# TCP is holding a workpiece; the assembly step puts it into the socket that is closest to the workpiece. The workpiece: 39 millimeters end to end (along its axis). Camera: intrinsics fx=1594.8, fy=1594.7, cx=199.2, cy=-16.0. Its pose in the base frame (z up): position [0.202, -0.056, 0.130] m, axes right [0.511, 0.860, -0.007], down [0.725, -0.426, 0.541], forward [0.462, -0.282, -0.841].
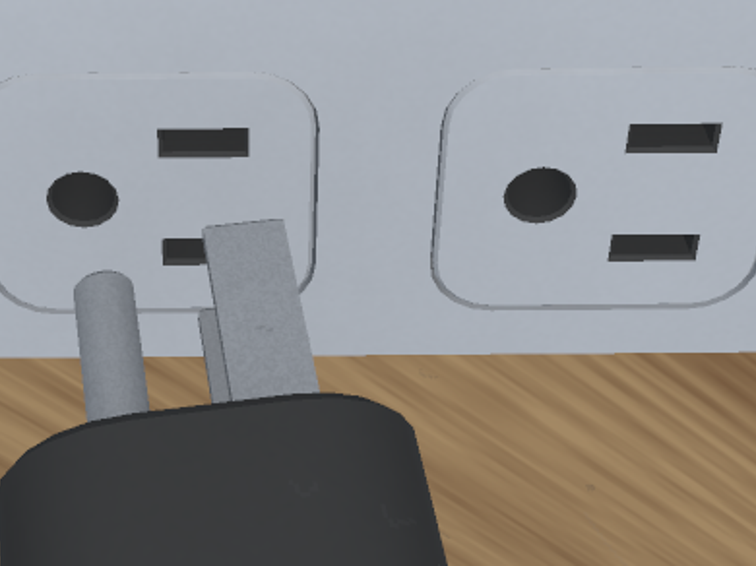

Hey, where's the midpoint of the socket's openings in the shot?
[147, 199]
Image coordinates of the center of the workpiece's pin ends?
[175, 274]
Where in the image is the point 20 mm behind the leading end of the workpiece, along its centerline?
[212, 514]
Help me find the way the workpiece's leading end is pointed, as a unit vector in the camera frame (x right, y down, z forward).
[-0.14, -0.75, 0.65]
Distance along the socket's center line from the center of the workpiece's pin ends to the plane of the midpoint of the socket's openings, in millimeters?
15 mm
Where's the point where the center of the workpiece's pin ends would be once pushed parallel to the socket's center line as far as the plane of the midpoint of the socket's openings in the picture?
[178, 156]
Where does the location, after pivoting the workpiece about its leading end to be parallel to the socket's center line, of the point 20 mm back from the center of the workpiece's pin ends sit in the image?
[169, 473]
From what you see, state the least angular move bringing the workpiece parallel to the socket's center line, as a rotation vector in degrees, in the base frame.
[-1, -18, 0]
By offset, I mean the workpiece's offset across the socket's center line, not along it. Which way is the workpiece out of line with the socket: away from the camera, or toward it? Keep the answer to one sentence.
It is out of line toward the camera.
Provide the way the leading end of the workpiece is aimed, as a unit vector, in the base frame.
[-0.32, 0.01, -0.95]
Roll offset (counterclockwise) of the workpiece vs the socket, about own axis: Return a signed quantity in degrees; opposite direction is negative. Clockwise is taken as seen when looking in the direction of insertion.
-2
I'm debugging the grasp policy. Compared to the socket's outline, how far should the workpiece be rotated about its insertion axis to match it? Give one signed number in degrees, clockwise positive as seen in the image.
-2°
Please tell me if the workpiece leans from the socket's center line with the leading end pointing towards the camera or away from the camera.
towards
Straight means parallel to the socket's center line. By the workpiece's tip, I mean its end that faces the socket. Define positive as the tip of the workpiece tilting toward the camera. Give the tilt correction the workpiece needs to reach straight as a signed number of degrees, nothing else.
-16
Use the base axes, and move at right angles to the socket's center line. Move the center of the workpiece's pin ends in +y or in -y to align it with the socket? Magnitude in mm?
-y, 5 mm
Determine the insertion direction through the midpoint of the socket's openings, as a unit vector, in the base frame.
[0.00, 0.00, -1.00]
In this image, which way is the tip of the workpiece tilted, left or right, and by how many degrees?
Left, 9 degrees
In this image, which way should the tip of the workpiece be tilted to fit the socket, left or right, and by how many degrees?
Right, 9 degrees
